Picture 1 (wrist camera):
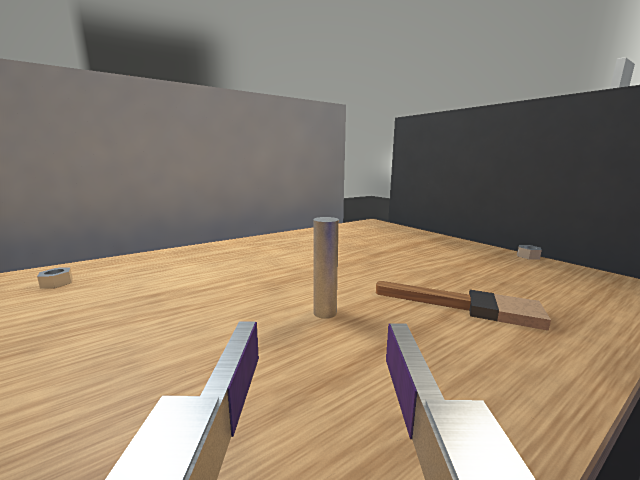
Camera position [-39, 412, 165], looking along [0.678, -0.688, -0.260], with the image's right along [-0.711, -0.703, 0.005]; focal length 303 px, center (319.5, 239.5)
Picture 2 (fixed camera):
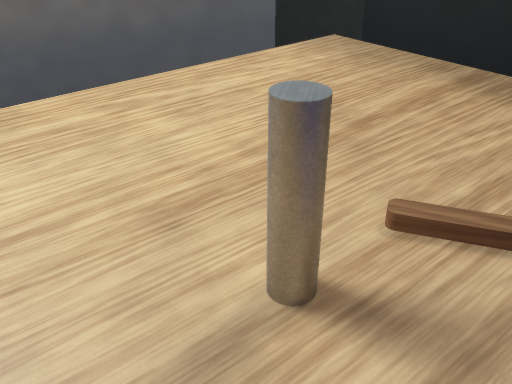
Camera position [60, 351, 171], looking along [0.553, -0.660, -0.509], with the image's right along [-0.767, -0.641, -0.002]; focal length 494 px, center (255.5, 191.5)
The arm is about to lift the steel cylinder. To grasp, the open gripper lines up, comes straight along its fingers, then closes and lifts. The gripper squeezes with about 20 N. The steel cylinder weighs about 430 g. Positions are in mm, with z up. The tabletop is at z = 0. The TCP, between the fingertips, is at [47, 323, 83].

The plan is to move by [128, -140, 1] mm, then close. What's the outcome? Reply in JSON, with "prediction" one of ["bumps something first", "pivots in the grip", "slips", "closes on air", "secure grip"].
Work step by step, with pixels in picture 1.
Open fingertips: [300, 237] and [356, 237]
Their height above the table: 83 mm
Way in: clear.
The fingers overlap it by 23 mm from their tips.
Width at the pads: 25 mm
Once gripped, the pads press on it head-on.
Weight: about 430 g
Center of mass: [325, 268]
The pads can hold that.
Answer: {"prediction": "secure grip"}

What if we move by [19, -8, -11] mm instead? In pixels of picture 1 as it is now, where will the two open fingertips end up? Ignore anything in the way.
[252, 338] and [364, 339]

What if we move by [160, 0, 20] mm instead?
[143, 236] and [217, 237]
